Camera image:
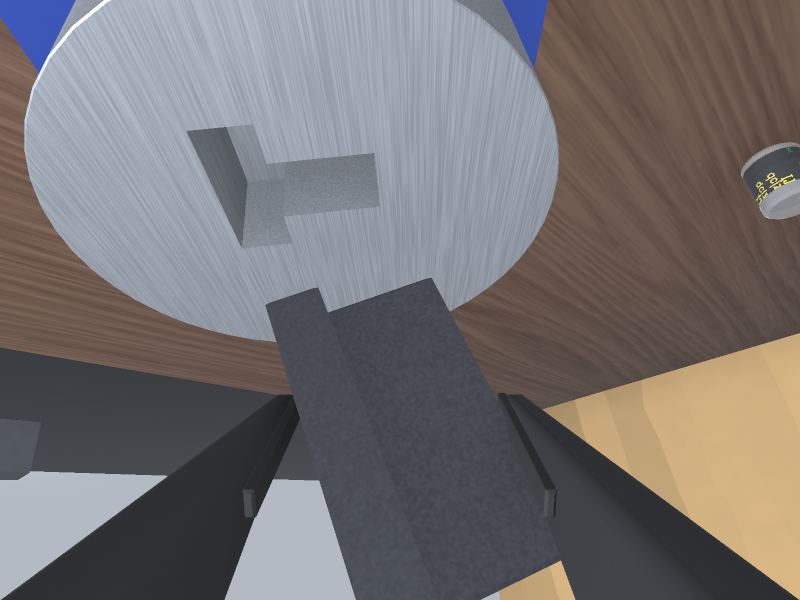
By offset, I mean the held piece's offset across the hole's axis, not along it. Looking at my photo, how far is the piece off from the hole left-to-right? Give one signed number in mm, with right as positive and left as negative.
+14.6 mm
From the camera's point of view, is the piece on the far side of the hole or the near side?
The far side
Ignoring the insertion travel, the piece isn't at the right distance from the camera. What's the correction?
Bring it closer to the camera.
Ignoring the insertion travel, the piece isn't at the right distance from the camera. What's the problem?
It's too far from the camera.
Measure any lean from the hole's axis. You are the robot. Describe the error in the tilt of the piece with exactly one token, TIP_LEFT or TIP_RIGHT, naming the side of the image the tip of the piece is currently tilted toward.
TIP_LEFT
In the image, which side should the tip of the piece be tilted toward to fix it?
Right
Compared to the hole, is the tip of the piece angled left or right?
Left.
